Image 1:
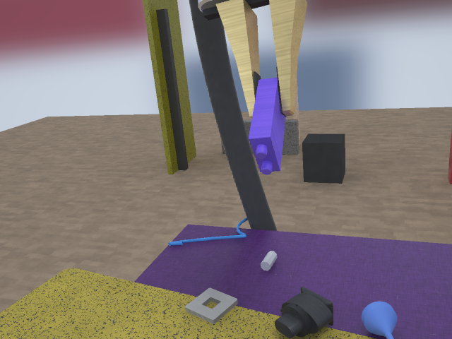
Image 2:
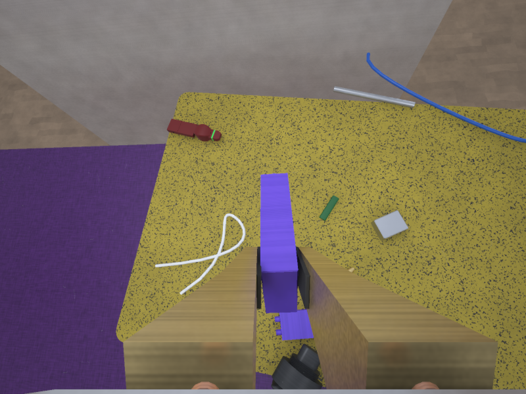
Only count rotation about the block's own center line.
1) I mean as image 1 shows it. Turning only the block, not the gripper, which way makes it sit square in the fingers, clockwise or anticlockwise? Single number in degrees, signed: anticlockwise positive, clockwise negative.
4.4
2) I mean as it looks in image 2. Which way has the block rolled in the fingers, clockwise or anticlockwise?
anticlockwise
